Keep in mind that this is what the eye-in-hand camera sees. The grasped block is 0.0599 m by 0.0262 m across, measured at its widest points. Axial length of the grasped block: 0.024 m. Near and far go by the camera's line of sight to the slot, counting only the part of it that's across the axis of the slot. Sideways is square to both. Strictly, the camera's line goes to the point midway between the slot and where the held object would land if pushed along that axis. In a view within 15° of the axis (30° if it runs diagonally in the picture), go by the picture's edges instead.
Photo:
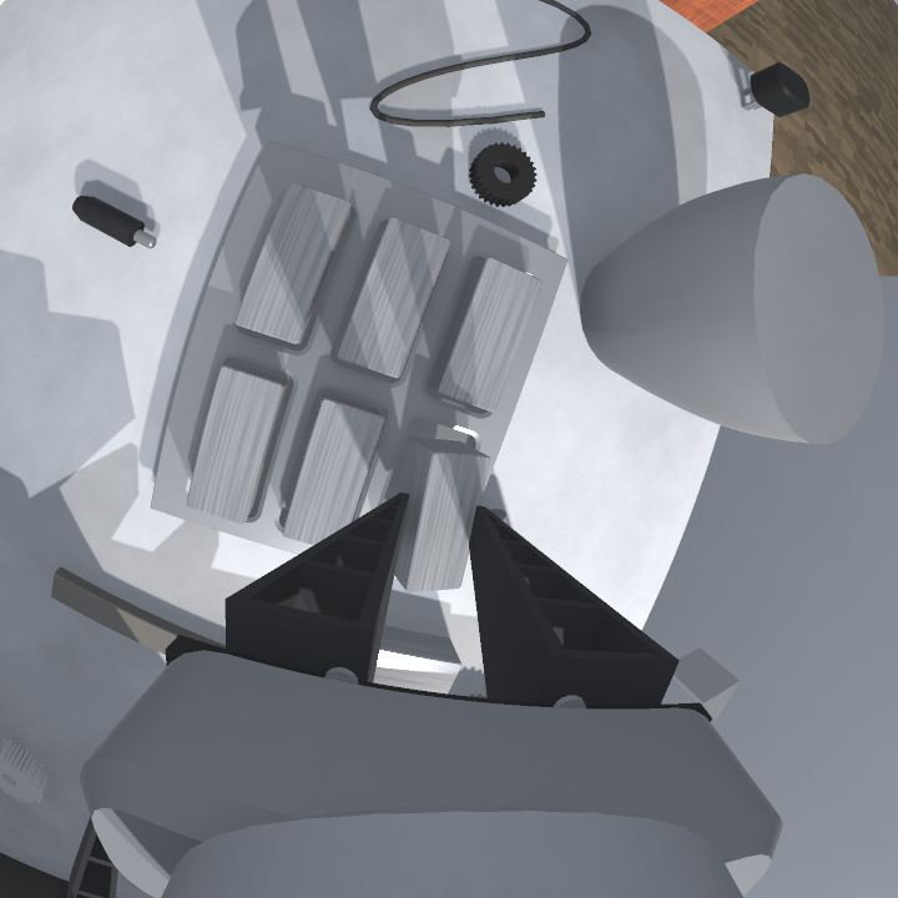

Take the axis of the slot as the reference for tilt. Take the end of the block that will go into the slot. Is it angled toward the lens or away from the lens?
Toward the lens
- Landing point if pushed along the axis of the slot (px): [420, 500]
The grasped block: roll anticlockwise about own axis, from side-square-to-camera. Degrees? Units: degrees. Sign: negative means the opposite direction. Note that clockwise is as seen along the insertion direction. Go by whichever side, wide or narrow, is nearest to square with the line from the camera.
35
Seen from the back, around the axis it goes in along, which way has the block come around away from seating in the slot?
Counterclockwise
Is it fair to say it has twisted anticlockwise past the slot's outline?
Yes
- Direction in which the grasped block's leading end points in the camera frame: [-0.46, -0.27, 0.85]
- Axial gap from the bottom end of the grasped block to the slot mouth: 6 mm
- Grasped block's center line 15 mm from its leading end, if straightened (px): [430, 516]
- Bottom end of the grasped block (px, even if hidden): [423, 504]
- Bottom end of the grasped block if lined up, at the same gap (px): [424, 499]
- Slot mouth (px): [422, 495]
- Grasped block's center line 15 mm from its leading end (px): [438, 518]
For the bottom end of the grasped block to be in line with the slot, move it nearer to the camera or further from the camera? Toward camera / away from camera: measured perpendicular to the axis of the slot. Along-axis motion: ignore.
Nearer
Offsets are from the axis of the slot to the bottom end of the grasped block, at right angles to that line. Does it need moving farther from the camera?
No.
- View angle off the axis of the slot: 21 deg
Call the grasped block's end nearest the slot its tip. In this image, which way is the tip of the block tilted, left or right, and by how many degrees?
Left, 10 degrees
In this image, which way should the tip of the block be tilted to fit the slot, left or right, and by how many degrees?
Right, 10 degrees
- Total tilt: 14 deg
